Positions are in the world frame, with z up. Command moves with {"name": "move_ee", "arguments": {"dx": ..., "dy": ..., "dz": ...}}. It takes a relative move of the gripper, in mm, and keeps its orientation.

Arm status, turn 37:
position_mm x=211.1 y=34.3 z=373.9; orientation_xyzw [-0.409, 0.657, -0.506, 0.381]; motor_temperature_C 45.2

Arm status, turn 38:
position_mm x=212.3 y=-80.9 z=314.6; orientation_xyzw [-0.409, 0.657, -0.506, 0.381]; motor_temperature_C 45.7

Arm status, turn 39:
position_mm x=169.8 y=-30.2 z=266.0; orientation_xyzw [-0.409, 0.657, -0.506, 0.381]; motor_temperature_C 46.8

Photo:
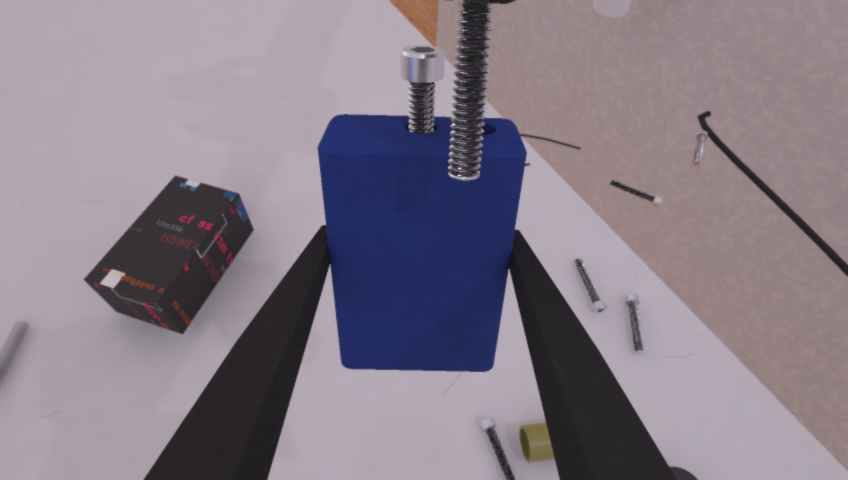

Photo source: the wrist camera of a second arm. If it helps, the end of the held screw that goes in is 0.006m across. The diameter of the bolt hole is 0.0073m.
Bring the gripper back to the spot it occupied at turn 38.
{"name": "move_ee", "arguments": {"dx": 42.5, "dy": -50.7, "dz": 48.6}}
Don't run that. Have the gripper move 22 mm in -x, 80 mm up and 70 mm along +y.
{"name": "move_ee", "arguments": {"dx": -22.0, "dy": 70.0, "dz": 80.0}}
